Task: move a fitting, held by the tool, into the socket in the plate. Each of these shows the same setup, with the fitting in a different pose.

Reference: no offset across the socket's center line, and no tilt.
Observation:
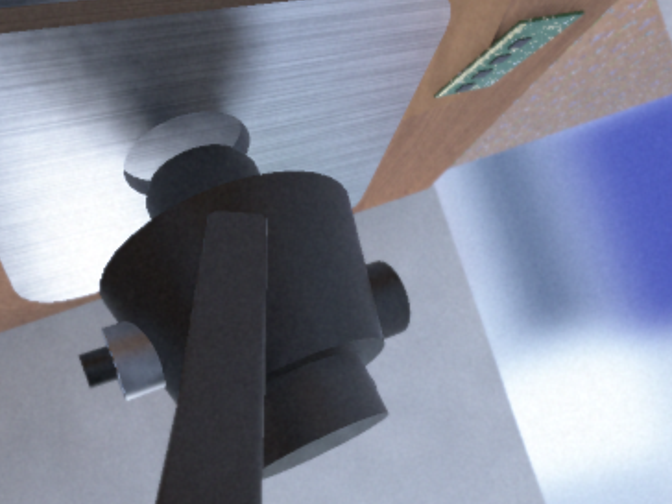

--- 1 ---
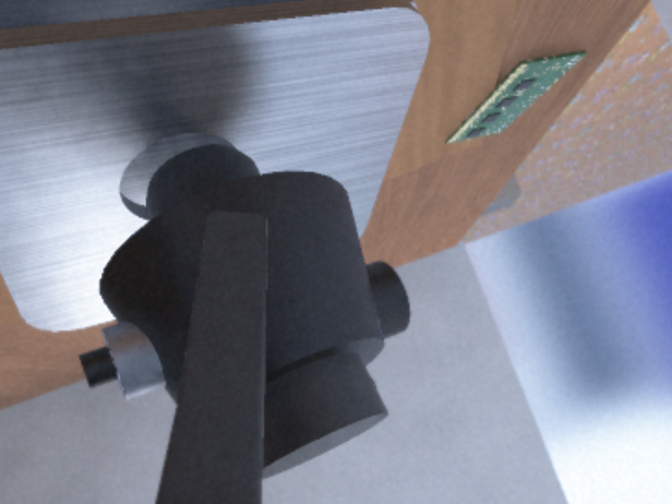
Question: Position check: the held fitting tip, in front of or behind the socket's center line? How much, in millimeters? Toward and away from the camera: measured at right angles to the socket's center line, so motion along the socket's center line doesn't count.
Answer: 6 mm in front
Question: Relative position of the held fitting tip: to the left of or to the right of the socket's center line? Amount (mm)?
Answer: 3 mm right
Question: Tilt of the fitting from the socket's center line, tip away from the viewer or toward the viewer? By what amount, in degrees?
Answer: 8° toward
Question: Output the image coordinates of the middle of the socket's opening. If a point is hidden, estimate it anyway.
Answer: (183, 180)
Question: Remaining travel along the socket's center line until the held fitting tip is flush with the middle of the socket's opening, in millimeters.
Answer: 6 mm

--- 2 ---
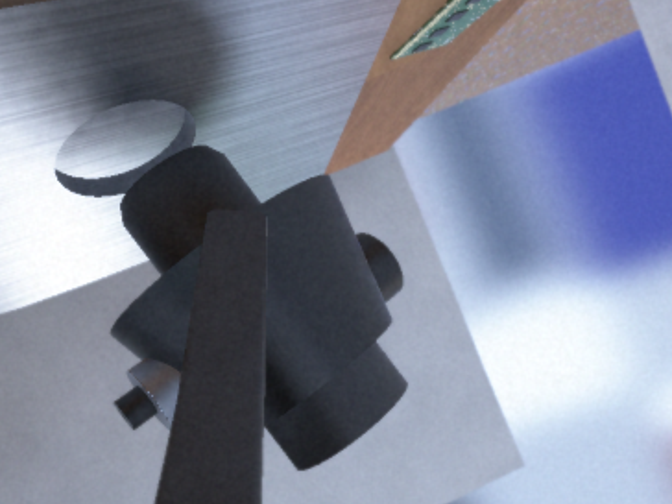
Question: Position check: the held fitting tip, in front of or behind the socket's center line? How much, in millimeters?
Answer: 6 mm behind
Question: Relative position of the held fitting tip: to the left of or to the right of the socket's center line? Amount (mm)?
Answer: 4 mm right
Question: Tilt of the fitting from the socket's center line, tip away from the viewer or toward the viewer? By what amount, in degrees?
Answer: 12° toward
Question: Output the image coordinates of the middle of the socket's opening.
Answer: (129, 152)
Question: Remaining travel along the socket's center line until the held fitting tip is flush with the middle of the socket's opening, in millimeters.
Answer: 6 mm

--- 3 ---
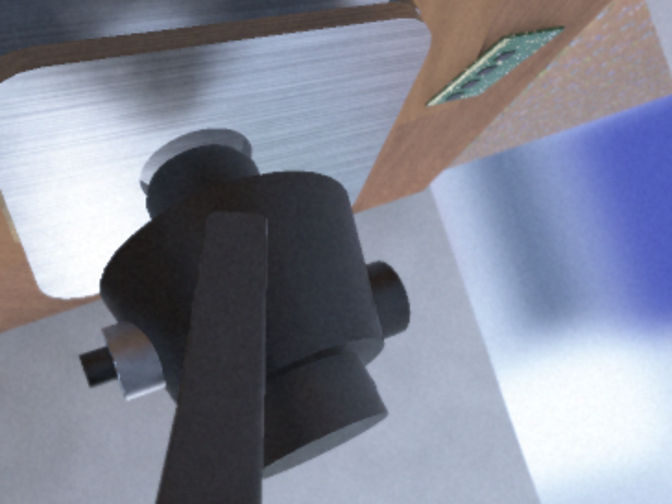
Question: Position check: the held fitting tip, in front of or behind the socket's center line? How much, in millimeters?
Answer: 16 mm in front
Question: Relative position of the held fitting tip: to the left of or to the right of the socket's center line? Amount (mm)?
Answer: 1 mm left
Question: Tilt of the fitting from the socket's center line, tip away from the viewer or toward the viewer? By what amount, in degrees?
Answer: 0°
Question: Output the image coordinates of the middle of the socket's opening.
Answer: (197, 168)
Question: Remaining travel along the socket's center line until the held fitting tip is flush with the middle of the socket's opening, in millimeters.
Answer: 13 mm

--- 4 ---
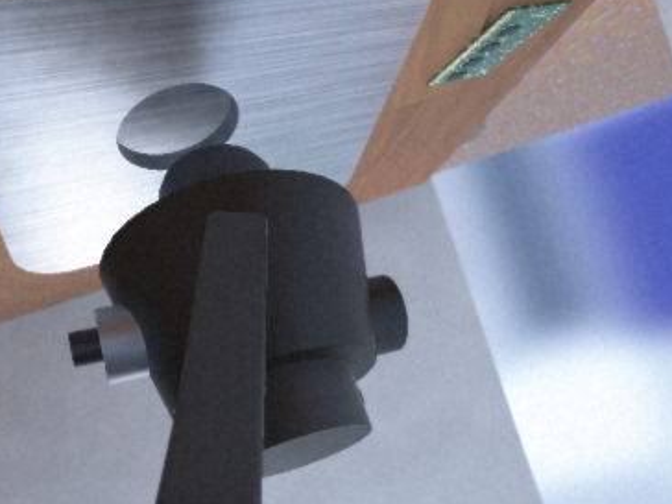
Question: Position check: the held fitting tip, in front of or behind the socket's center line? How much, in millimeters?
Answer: 1 mm in front
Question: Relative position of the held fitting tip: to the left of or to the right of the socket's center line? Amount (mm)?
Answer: 3 mm right
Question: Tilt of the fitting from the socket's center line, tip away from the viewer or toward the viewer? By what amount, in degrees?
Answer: 5° away
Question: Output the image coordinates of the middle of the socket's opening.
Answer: (180, 130)
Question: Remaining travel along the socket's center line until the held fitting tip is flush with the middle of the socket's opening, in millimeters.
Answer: 17 mm

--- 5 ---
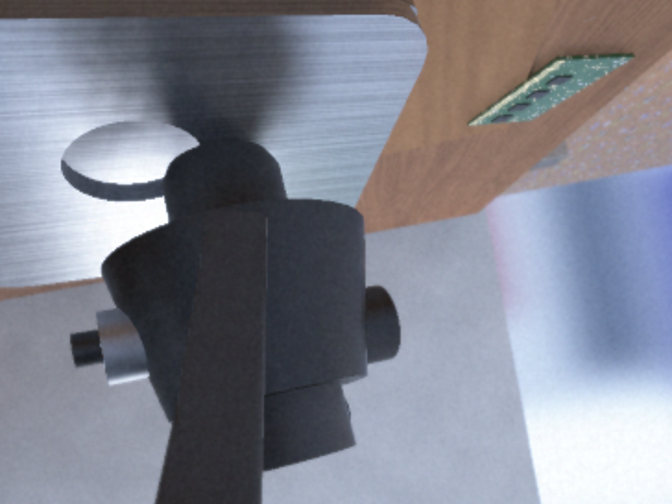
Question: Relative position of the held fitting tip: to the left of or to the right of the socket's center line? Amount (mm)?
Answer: 18 mm right
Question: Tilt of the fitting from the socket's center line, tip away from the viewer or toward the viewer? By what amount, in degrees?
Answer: 9° toward
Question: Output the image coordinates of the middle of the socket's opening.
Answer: (135, 165)
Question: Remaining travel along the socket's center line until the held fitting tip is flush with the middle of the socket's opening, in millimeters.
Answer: 4 mm
